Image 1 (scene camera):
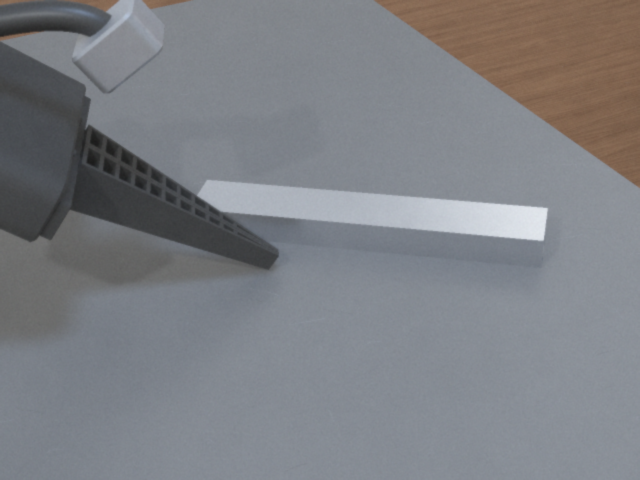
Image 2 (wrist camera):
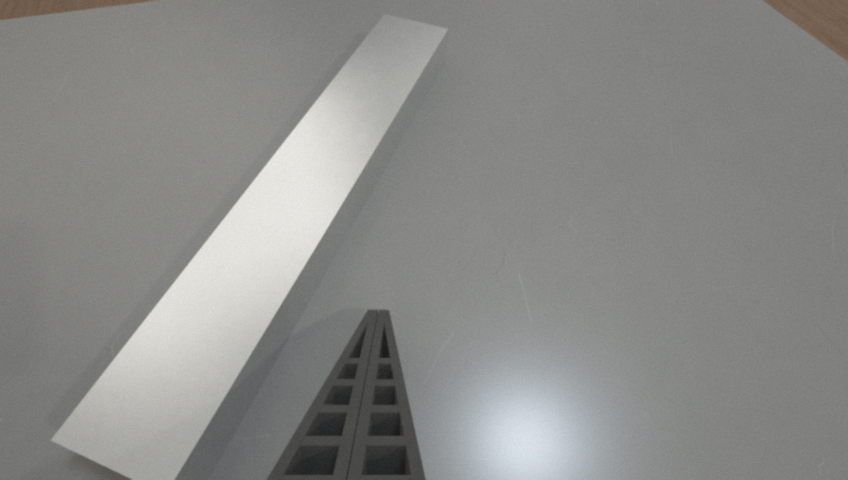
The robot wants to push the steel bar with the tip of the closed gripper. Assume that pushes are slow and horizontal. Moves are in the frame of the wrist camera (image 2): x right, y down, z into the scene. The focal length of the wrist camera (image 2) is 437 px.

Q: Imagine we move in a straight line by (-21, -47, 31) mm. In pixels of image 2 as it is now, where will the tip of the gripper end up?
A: (330, 185)

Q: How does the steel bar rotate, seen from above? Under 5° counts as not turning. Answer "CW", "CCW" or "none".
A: none
